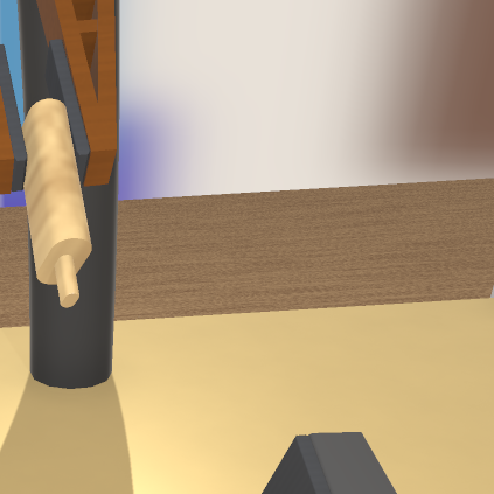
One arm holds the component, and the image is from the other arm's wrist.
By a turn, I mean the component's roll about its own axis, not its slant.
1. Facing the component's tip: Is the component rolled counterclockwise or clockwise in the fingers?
Clockwise
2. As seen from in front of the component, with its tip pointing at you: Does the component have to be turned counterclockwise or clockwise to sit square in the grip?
Counterclockwise
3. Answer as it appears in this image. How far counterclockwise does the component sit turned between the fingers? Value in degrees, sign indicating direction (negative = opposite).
-15
